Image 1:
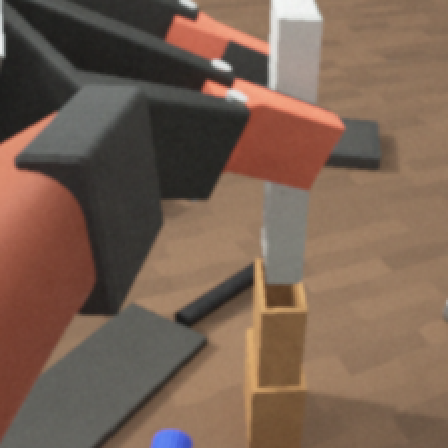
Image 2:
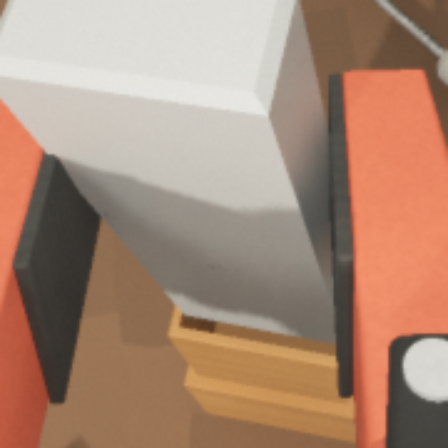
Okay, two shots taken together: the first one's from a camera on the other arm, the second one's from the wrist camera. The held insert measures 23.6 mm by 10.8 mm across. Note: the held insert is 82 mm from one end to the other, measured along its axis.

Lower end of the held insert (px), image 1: [281, 264]
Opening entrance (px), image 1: [281, 283]
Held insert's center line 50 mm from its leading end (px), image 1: [290, 116]
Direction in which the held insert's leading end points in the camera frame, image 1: [-0.10, 0.84, 0.53]
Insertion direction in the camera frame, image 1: [-0.11, 0.81, 0.58]
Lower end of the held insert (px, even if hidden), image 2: [273, 293]
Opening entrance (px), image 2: [264, 302]
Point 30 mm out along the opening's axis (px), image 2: [245, 245]
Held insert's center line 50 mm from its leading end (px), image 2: [209, 169]
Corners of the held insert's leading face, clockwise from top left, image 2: [210, 251], [350, 277], [339, 337], [195, 309]
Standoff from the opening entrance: 10 mm
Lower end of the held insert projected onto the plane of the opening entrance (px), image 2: [277, 309]
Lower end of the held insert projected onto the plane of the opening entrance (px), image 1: [279, 287]
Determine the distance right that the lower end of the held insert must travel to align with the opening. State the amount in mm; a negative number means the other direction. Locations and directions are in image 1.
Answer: 0
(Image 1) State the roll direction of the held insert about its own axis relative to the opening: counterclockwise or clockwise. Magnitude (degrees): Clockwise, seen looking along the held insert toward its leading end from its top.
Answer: Clockwise, 1 deg
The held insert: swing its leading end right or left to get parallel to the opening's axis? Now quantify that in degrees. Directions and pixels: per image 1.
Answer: 0 deg
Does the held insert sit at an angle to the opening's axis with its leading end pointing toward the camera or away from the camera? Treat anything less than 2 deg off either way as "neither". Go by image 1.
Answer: Toward
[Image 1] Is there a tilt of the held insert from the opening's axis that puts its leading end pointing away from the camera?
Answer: No
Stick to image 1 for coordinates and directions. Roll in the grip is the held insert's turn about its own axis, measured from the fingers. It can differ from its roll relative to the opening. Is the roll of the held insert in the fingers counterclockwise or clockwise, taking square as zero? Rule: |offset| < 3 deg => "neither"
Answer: Clockwise
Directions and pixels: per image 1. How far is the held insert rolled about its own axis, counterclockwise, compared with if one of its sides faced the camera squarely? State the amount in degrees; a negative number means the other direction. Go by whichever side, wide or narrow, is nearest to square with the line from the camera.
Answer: 6
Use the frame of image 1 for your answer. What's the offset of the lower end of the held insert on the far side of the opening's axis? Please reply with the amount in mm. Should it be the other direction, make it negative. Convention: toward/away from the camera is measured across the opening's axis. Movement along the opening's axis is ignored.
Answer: -2
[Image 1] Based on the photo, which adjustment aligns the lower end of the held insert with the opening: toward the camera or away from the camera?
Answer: Away
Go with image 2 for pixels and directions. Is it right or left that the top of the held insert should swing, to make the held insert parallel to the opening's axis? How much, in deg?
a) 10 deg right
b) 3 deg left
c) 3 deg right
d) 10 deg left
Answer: c
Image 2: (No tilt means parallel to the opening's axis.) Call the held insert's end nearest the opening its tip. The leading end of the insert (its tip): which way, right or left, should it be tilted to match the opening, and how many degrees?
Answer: Left, 3°
